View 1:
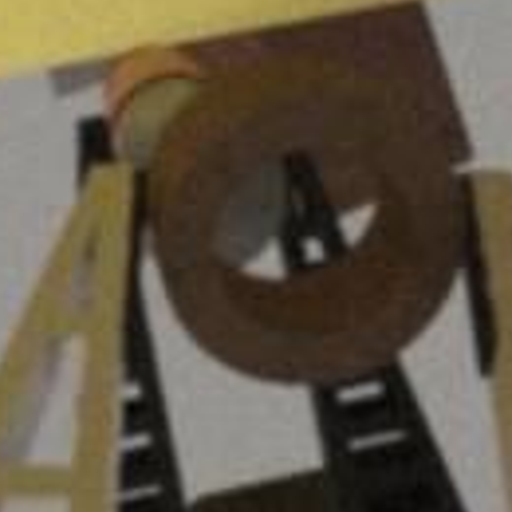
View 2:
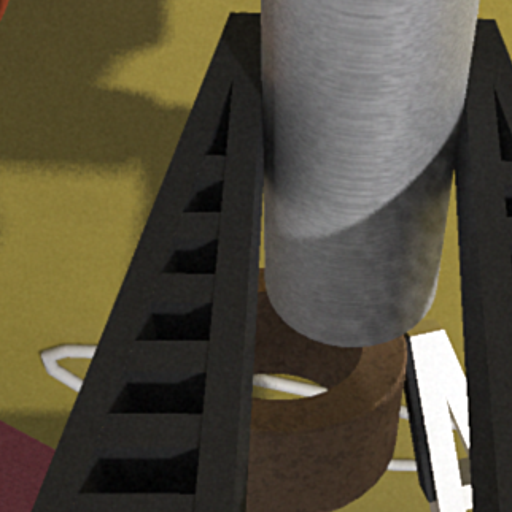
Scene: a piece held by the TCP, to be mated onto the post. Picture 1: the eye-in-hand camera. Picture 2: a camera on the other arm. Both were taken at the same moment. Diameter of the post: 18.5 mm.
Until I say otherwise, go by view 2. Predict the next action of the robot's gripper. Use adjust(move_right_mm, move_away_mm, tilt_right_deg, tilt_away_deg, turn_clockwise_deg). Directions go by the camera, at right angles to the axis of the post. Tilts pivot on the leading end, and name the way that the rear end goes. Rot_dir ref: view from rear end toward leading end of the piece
adjust(7.9, -0.6, 2, 15, 0)
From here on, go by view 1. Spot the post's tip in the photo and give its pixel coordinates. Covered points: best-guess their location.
(203, 195)
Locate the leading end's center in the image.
(286, 190)
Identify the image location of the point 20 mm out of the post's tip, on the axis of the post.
(218, 223)
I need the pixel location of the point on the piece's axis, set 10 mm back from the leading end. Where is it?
(308, 230)
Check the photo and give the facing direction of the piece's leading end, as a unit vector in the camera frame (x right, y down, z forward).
[-0.15, -0.25, 0.96]
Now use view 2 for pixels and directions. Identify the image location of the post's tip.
(351, 276)
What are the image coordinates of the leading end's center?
(278, 342)
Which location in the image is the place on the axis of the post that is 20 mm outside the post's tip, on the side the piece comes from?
(344, 380)
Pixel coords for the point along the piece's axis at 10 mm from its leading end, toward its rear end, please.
(274, 407)
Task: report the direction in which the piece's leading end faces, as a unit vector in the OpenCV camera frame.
[0.10, -0.86, -0.50]
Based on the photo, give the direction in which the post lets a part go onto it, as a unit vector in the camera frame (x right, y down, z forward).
[0.07, -0.70, -0.71]
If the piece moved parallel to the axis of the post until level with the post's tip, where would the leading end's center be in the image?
(278, 269)
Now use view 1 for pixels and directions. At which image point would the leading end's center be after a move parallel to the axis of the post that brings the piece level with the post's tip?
(271, 174)
